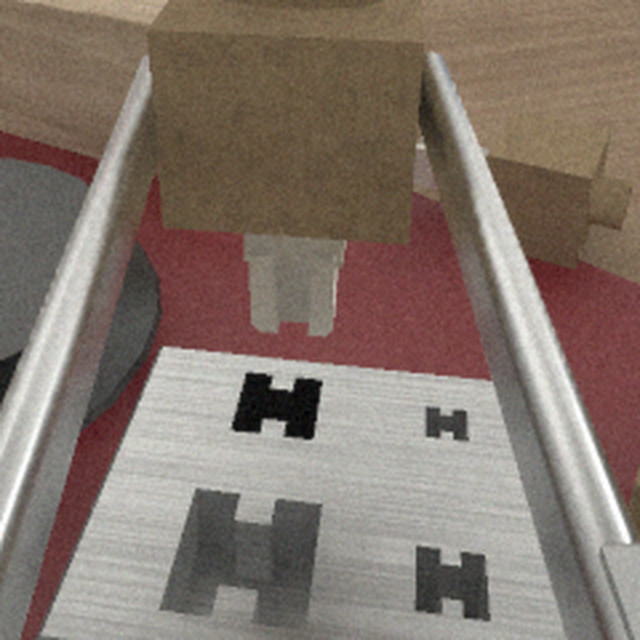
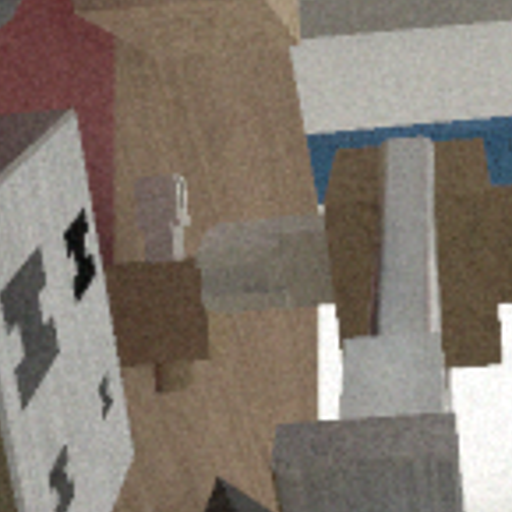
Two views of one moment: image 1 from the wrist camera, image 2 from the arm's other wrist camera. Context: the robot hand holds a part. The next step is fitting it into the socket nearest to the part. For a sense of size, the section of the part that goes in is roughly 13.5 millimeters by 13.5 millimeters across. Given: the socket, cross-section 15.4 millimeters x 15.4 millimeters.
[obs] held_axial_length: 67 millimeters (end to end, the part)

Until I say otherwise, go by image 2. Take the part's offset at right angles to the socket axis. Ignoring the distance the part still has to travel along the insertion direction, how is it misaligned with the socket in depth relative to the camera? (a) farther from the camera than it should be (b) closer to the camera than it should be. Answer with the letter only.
b
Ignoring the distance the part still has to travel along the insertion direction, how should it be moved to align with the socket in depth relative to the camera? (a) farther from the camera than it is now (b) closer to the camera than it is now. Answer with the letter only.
a
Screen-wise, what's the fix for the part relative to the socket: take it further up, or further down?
Take it further up on the screen.
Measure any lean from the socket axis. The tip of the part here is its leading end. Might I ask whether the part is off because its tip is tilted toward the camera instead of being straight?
No
